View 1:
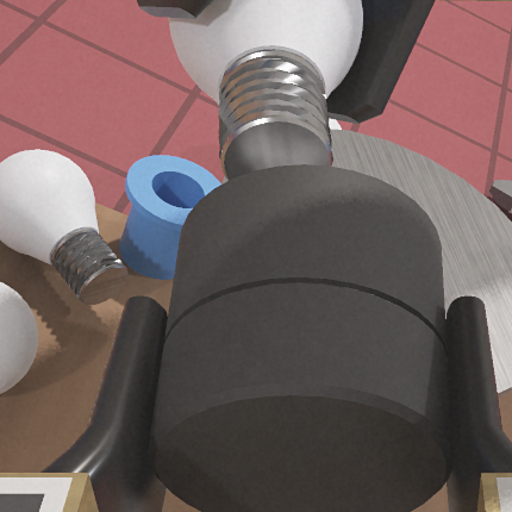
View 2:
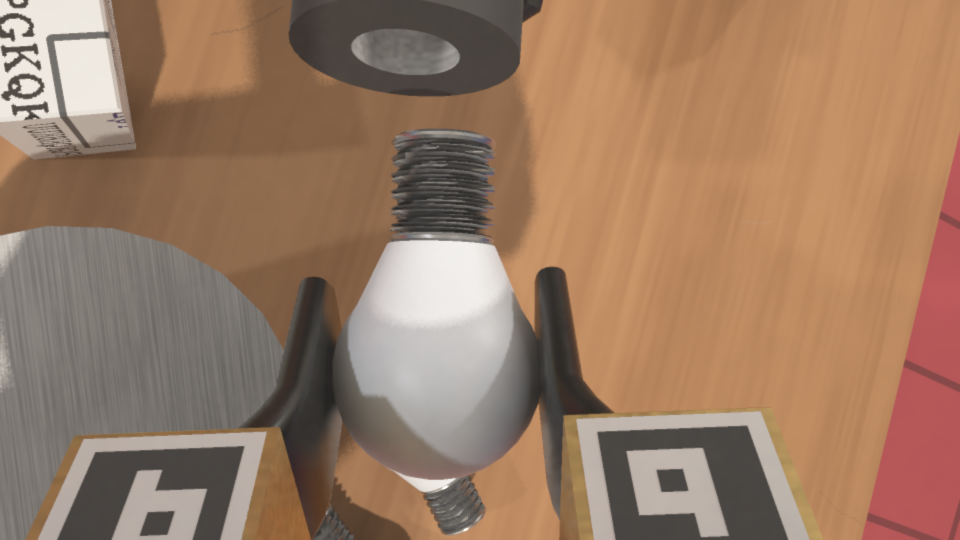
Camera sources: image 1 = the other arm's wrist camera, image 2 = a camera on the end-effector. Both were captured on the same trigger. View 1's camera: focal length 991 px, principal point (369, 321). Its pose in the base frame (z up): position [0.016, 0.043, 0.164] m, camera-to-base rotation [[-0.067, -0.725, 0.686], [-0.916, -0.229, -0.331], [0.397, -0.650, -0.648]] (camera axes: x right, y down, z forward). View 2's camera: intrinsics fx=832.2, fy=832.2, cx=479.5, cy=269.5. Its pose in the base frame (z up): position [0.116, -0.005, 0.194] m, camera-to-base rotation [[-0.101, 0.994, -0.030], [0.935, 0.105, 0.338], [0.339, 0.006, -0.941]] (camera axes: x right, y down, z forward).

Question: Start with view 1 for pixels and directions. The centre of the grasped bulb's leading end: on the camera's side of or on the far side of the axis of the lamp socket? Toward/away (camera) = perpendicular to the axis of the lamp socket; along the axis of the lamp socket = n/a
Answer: Camera's side
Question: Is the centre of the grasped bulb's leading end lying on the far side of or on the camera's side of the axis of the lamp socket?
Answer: Camera's side
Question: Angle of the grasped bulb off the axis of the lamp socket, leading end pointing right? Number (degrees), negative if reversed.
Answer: 6
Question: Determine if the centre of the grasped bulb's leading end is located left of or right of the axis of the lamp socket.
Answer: Left
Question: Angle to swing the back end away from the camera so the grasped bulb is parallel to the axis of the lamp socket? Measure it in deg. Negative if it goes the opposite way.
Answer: -4
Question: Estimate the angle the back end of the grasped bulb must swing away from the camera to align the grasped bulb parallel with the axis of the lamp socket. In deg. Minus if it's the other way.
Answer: -4
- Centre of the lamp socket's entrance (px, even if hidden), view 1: (311, 258)
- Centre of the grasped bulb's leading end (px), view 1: (276, 163)
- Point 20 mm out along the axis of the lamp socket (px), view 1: (317, 122)
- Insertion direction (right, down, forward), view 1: [0.00, 0.81, -0.59]
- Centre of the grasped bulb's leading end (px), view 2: (444, 139)
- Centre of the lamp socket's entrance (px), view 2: (405, 53)
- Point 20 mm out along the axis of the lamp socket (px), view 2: (391, 223)
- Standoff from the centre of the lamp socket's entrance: 10 mm
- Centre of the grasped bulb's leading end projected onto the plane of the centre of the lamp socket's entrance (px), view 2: (450, 56)
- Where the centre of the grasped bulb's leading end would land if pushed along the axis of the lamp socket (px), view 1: (271, 235)
